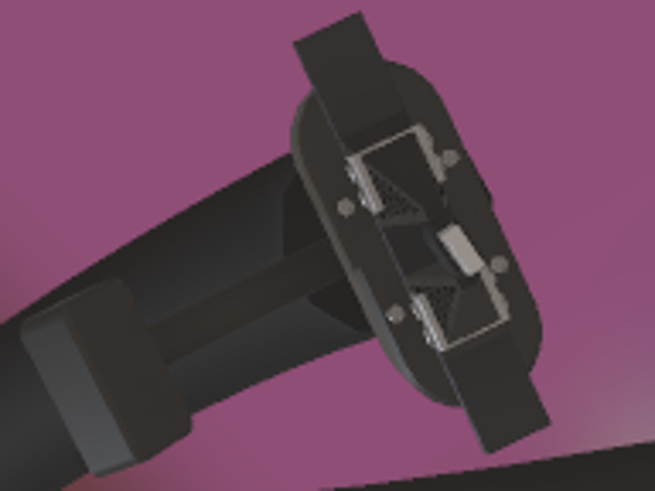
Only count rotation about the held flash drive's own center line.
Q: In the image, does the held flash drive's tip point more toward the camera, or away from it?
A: toward
